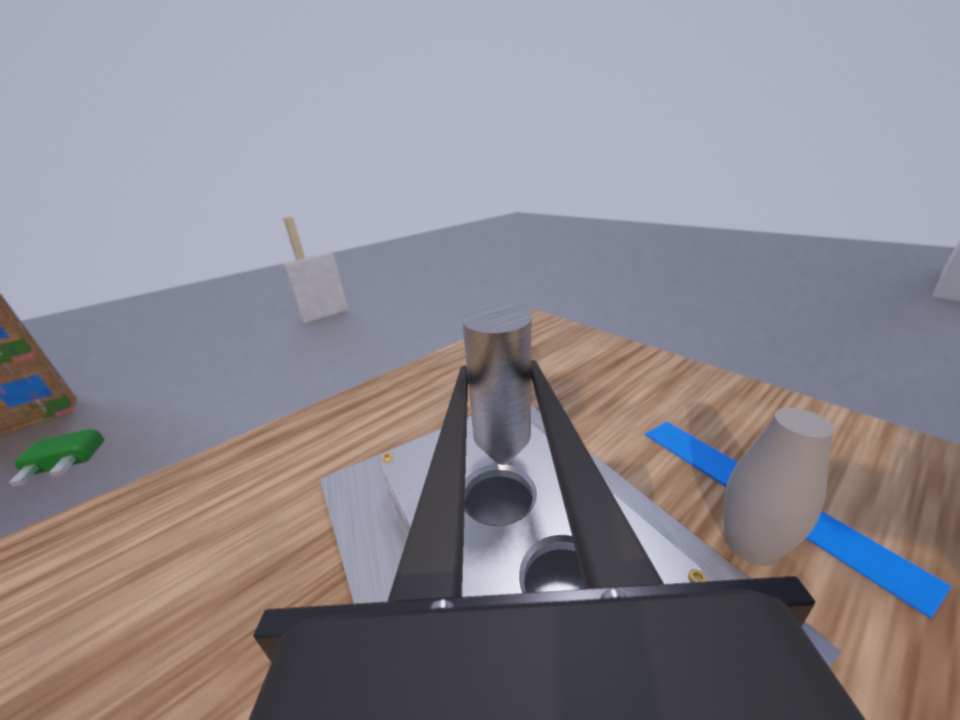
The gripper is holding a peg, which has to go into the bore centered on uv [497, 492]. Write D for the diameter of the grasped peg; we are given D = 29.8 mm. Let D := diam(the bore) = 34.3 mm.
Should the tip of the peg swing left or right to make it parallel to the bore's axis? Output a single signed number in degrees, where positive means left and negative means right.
-1

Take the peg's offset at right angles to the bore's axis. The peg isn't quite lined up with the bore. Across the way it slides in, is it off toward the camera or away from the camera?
away

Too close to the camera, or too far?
Too far.

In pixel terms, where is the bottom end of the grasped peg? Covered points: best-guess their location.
(503, 459)

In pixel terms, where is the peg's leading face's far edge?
(502, 453)

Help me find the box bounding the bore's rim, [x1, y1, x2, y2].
[463, 466, 532, 522]

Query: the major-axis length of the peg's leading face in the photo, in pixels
16 px

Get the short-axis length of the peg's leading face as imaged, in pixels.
12 px

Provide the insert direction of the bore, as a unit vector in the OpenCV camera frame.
[0.08, 0.87, 0.49]

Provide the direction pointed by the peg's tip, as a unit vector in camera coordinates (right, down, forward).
[0.06, 0.86, 0.50]

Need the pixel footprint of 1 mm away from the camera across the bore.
1.6

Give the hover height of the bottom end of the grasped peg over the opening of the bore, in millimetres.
1.2 mm

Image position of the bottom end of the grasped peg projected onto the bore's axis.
(497, 490)

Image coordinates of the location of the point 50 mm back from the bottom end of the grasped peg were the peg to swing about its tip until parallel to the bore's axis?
(498, 381)

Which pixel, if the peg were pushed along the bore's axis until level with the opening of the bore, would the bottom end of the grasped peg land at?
(503, 460)
